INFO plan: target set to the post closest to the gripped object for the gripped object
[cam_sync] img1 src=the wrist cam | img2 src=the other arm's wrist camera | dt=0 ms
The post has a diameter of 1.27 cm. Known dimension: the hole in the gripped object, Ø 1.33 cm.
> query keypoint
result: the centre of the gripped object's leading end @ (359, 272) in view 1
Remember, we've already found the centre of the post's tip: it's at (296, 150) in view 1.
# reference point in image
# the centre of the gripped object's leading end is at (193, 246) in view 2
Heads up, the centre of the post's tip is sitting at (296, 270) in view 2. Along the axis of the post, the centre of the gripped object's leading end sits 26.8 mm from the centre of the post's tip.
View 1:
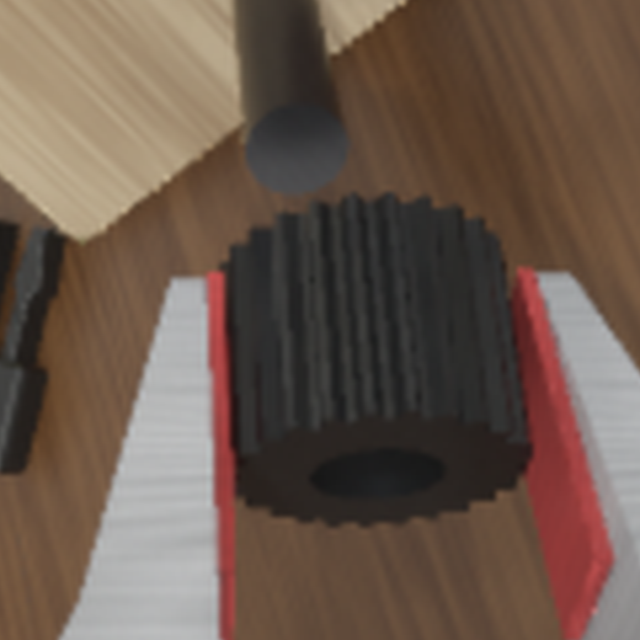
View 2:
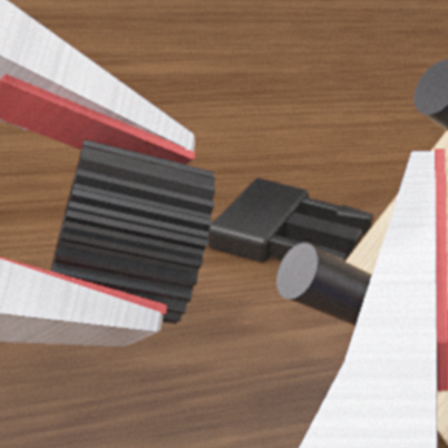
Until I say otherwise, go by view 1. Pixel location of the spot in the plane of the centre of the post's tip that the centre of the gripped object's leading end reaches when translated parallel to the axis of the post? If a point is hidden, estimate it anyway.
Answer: (334, 144)
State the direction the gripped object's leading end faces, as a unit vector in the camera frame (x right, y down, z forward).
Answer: [-0.01, -0.90, 0.45]
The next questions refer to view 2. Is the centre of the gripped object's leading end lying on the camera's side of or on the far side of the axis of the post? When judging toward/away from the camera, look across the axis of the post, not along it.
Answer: camera's side
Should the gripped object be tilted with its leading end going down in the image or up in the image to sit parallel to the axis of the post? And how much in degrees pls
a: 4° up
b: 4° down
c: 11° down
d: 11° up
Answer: c
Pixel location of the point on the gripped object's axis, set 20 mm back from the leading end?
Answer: (82, 223)
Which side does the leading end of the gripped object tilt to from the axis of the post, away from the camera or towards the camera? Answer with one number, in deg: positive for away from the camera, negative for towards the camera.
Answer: -21
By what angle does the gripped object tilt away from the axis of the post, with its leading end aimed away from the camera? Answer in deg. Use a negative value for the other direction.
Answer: -21
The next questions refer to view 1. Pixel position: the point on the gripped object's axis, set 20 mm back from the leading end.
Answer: (374, 445)
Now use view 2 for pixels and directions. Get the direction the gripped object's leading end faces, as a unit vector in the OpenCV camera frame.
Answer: [0.89, 0.23, 0.40]
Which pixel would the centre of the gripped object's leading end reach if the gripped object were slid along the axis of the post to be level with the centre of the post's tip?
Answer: (296, 289)
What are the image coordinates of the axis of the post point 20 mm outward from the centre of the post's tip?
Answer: (222, 238)
